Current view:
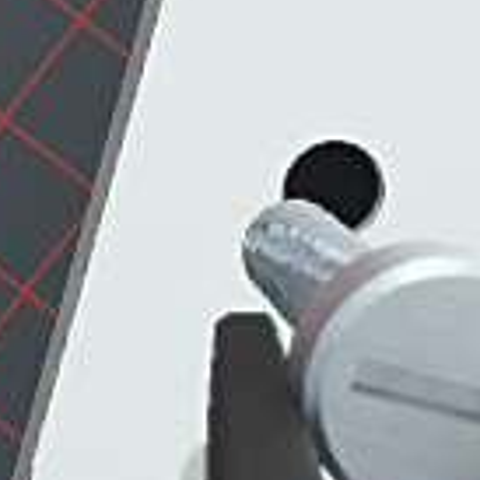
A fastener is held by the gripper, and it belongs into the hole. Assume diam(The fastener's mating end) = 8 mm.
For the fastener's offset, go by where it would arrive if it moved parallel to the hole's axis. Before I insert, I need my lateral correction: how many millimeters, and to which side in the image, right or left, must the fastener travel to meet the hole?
8 mm, right
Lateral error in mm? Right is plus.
-8 mm
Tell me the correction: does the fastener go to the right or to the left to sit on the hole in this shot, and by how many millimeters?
To the right, 8 millimeters
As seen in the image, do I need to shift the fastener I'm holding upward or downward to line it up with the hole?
upward
